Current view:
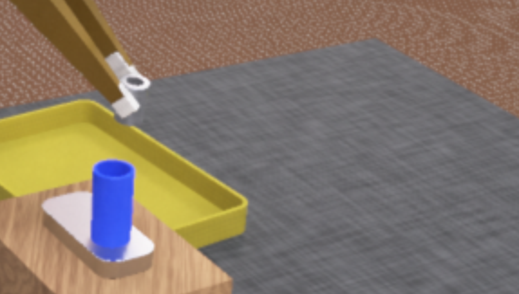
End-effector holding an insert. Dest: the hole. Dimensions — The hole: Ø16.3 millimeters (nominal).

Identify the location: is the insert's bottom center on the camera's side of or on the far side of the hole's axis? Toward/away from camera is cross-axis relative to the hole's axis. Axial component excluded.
Far side
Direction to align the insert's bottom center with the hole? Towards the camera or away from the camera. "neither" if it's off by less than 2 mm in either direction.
Towards
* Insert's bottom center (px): (128, 118)
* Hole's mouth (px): (113, 168)
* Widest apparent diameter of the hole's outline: 34 px
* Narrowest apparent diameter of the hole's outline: 16 px
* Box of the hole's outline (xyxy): [96, 161, 130, 176]
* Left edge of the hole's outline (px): (96, 168)
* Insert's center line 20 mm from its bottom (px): (134, 82)
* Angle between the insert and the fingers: 47 deg
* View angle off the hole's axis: 63 deg
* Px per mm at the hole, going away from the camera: 1.0
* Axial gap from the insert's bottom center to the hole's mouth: 19.7 mm
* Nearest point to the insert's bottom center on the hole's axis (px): (115, 131)
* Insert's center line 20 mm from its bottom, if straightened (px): (130, 80)
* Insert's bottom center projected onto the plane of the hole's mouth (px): (126, 155)
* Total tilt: 8 deg
